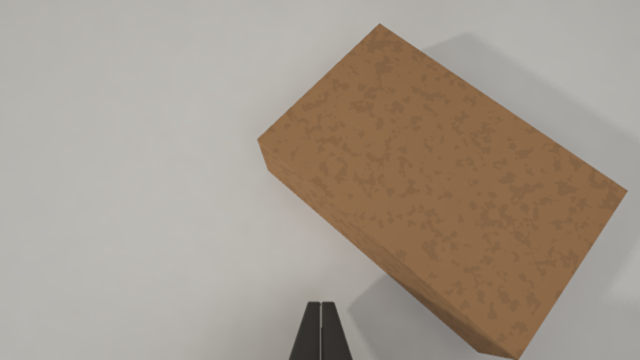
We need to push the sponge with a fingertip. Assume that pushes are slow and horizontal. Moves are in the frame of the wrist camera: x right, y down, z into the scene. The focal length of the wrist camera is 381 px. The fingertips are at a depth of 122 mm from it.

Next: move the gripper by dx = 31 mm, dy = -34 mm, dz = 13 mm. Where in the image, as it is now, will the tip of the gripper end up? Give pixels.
[407, 203]

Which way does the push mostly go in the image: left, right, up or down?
up

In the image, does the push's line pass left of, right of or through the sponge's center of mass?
Through it

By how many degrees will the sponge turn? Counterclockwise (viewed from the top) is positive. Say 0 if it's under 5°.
0

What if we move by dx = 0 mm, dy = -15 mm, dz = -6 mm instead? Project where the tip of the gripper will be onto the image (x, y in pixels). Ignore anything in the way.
[321, 270]

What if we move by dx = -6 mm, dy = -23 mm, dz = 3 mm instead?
[301, 238]
